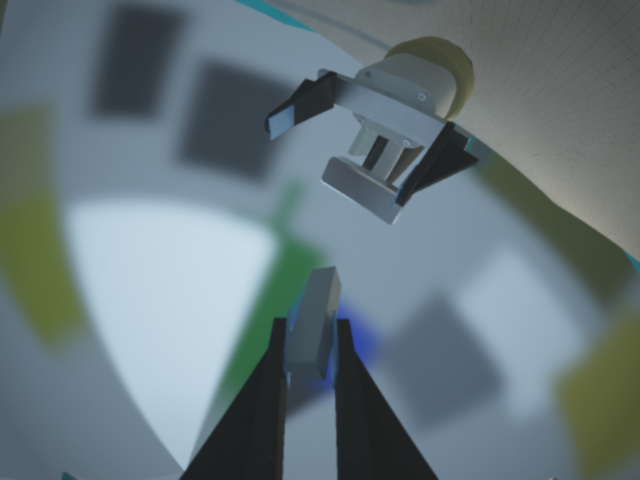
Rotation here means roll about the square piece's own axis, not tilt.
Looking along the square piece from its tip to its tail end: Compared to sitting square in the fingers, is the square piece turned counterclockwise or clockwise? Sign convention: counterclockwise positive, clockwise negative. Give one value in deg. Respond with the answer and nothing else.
-18
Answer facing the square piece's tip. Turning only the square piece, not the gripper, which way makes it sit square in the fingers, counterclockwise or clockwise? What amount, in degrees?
counterclockwise, 18°
